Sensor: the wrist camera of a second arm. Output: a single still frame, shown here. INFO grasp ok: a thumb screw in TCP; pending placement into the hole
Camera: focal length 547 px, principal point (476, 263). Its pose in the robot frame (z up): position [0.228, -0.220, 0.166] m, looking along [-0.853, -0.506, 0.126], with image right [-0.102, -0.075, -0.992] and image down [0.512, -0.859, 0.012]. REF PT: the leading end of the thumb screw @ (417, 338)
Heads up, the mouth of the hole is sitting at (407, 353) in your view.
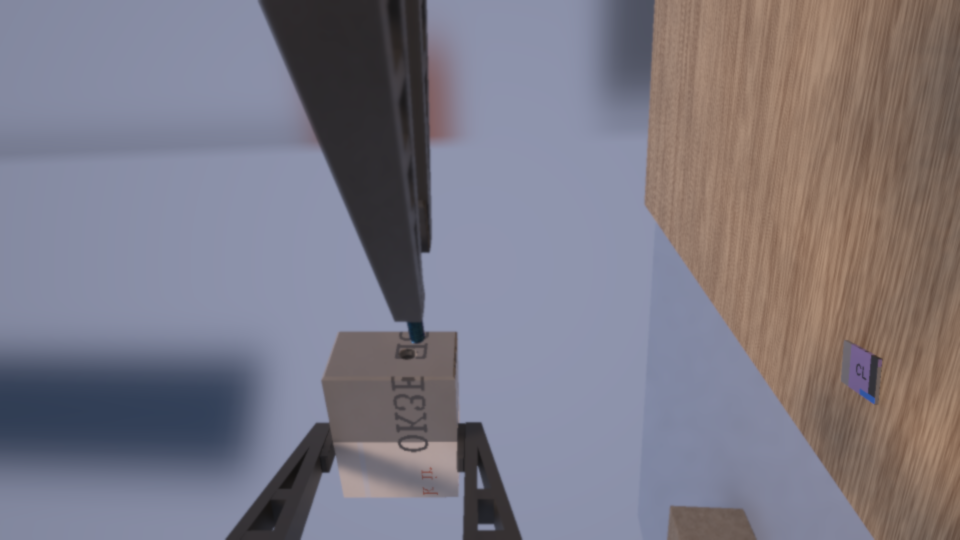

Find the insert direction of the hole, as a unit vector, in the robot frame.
[0.00, -1.00, 0.07]

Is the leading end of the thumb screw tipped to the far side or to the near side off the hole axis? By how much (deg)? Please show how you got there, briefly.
If it were straight, the thumb screw would be seen about 52° from end-on
It's seen about 38° from end-on
Its rear end leans 52 - 38 = 14° to the near side, so its leading end points to the far side
So: Far side, 14°

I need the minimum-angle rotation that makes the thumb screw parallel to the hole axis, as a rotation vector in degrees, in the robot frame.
[0, 1, 14]

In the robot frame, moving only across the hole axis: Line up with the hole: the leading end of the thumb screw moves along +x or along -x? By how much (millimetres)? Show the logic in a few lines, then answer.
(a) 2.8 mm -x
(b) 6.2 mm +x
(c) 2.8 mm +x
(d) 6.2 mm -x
Move right ≈ -2.8 mm, along [-0.25, -0.07, -0.97]
Move to the far side ≈ 7.1 mm, along [-0.97, 0.02, 0.25]
x: -2.8 × -0.25 + 7.1 × -0.97 = -6.2 mm
So: d

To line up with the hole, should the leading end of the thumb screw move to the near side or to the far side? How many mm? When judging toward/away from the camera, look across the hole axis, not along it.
Far side, 7.1 mm

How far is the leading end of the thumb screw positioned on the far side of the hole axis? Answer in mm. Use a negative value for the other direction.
-7.1

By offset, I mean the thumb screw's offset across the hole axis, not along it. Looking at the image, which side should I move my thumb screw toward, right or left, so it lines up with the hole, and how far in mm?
Left, 2.8 mm

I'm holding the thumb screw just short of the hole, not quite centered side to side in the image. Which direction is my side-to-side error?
Rightward.

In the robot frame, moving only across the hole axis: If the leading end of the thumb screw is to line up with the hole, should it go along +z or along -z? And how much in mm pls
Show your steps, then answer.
Move right ≈ -2.8 mm, along [-0.25, -0.07, -0.97]
Move to the far side ≈ 7.1 mm, along [-0.97, 0.02, 0.25]
z: -2.8 × -0.97 + 7.1 × 0.25 = 4.5 mm
So: +z, 4.5 mm

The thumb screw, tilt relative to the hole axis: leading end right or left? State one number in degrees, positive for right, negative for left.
+3
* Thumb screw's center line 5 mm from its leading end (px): (415, 325)
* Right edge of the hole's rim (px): (416, 352)
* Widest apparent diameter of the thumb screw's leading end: 16 px
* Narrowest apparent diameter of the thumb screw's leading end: 12 px
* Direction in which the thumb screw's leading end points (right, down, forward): [0.02, 0.71, 0.71]
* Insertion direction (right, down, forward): [0.00, 0.86, 0.51]
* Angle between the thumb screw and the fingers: 0°
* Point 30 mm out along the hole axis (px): (399, 258)
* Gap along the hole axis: 10.7 mm
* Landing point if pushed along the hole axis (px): (419, 370)
